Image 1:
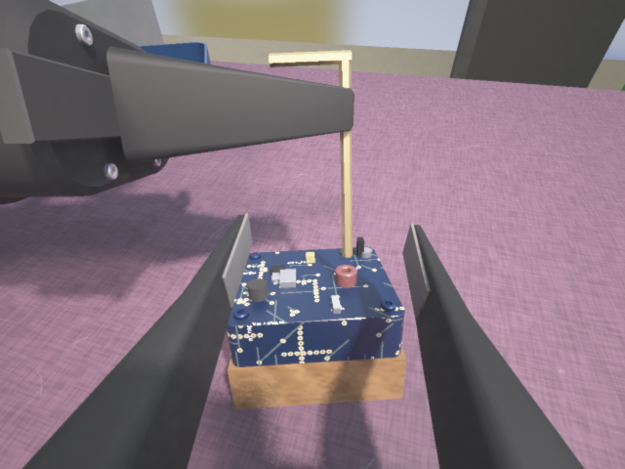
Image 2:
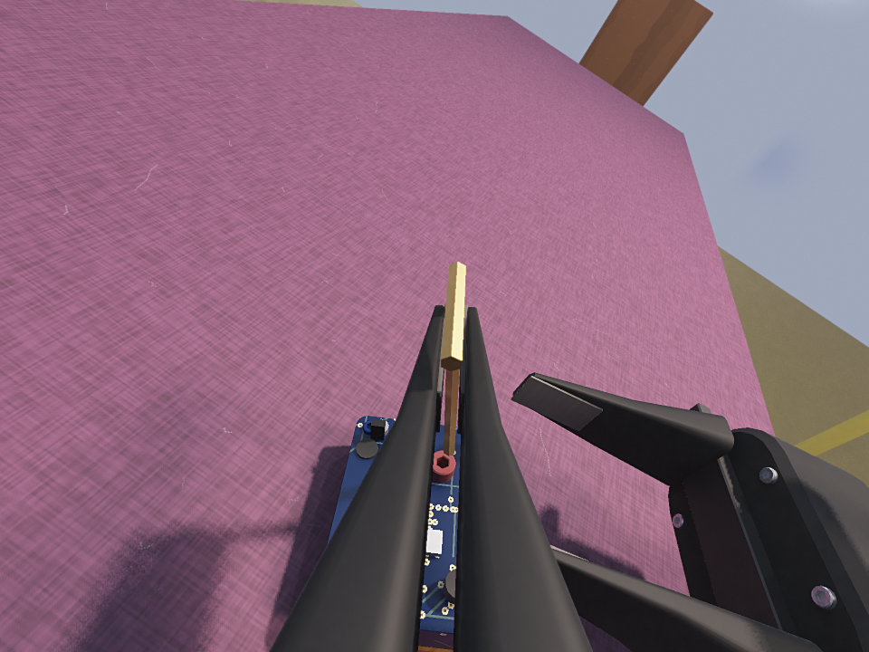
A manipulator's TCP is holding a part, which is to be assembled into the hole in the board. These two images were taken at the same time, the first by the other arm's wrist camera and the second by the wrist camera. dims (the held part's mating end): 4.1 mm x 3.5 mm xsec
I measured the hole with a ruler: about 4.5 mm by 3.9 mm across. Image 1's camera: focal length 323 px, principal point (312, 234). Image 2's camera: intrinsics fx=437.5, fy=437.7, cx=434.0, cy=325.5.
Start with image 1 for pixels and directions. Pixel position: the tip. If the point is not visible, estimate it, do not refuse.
(347, 256)
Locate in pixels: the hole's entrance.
(346, 269)
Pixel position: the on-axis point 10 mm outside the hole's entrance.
(346, 247)
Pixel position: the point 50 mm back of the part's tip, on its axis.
(345, 124)
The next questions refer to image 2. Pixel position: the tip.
(449, 450)
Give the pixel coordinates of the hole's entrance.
(442, 461)
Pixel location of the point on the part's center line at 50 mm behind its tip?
(453, 343)
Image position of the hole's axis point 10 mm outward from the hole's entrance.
(446, 446)
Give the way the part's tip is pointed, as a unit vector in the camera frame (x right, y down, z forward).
[0.00, 0.72, 0.69]
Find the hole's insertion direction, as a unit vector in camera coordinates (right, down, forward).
[-0.10, 0.72, 0.69]
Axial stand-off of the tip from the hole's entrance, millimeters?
6.9 mm
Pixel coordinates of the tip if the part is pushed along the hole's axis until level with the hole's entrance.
(446, 461)
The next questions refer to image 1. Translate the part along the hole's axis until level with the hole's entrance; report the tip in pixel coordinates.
(347, 271)
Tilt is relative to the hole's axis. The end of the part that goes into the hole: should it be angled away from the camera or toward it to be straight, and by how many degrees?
Away from the camera, 6°
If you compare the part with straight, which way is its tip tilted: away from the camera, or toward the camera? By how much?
Toward the camera, 6 degrees
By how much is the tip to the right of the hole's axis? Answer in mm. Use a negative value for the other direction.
+0.5
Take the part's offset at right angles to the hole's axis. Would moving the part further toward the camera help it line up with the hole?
No
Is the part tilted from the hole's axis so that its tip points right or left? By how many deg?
Right, 1°
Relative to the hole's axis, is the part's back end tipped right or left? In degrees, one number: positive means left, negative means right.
+1
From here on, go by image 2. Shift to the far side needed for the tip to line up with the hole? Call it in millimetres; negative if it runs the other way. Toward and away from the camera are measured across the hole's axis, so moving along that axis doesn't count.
-0.5
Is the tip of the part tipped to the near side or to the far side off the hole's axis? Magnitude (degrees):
Far side, 1°
